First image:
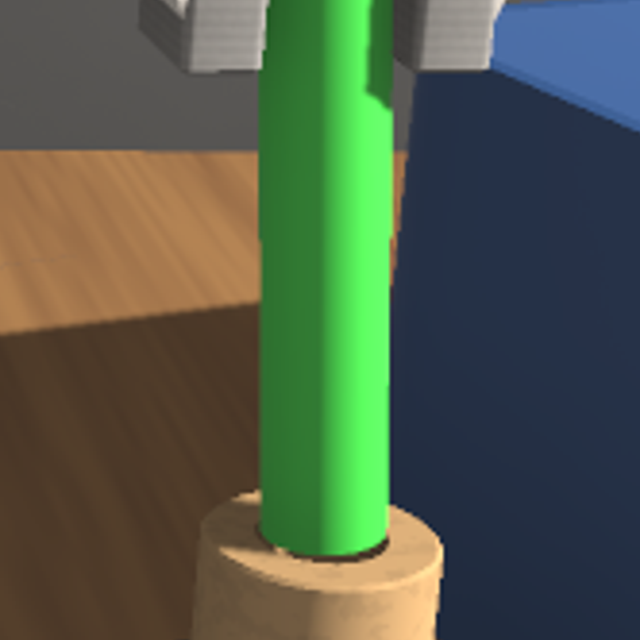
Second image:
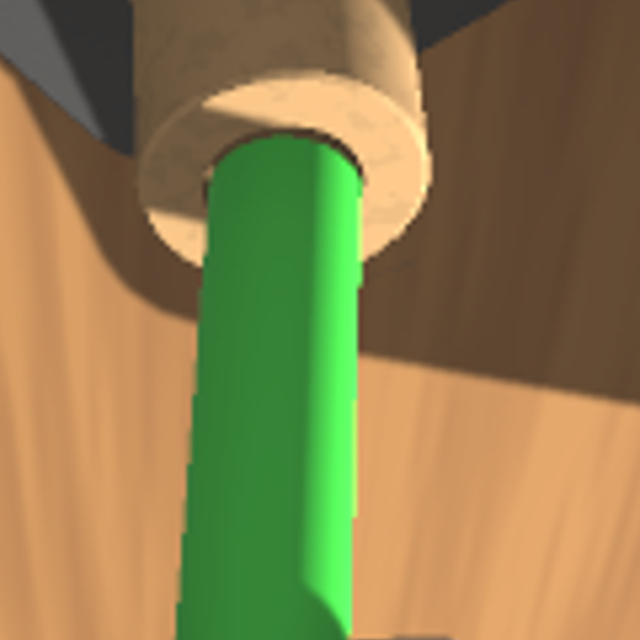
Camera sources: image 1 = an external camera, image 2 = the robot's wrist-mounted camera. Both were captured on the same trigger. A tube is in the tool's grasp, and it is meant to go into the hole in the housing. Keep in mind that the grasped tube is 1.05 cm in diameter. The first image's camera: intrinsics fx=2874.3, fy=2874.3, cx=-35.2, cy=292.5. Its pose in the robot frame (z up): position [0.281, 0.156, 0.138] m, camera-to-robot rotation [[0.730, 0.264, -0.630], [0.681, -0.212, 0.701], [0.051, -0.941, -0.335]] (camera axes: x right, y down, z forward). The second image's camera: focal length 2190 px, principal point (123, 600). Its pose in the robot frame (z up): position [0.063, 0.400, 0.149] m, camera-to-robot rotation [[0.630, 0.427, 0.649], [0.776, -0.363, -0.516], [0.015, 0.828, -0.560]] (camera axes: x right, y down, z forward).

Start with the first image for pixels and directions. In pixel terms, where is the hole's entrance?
(321, 535)
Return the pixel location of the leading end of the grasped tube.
(323, 528)
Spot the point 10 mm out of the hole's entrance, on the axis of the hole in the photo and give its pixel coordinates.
(332, 424)
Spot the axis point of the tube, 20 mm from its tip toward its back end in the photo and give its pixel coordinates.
(324, 304)
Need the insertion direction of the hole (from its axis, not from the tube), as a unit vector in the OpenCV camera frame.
[-0.05, 0.94, 0.33]
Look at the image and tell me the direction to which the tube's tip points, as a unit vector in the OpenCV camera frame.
[0.04, 0.94, 0.35]
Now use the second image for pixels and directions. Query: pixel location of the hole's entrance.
(283, 185)
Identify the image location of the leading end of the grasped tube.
(284, 192)
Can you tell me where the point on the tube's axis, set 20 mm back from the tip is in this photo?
(273, 418)
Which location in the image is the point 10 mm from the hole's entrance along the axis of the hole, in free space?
(291, 294)
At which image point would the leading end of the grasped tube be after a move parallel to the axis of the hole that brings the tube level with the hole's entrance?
(284, 185)
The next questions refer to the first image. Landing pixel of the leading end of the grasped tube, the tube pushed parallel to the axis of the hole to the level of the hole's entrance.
(322, 535)
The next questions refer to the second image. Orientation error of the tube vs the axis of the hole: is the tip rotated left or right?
Right
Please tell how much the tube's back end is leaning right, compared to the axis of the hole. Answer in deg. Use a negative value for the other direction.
-5.3
